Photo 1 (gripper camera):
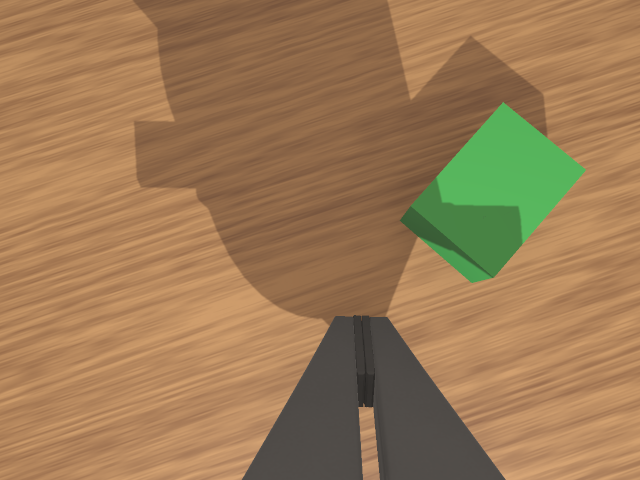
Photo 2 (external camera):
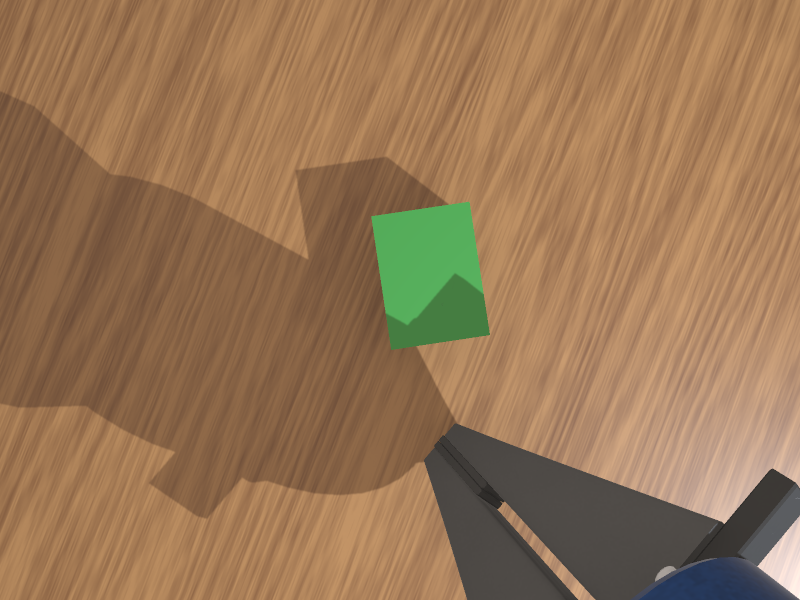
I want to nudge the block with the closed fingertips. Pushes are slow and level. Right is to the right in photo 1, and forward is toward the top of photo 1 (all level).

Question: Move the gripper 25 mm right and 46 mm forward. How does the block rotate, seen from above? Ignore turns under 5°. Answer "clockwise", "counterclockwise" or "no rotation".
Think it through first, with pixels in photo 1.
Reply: The push goes from (360, 330) to (439, 177).
In photo 1, it goes mostly up.
The center of mass is at (486, 196). Projected to the push's height, it's at (482, 200).
The push's line passes left of the center of mass.
Pushing up, left of the center of mass, turns it clockwise.
Answer: clockwise

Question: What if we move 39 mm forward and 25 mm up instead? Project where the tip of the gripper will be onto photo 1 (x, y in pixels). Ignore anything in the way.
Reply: (364, 179)
